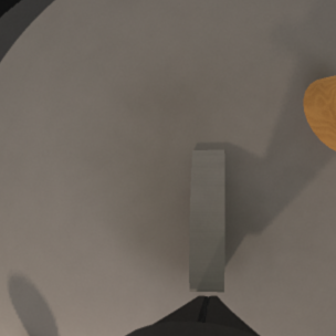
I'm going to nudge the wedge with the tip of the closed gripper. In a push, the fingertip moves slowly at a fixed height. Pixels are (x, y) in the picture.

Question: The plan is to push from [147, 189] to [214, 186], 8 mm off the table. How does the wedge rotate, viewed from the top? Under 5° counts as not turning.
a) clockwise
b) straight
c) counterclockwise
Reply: a

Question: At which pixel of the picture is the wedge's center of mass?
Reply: [208, 232]

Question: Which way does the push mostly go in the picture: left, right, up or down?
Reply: right
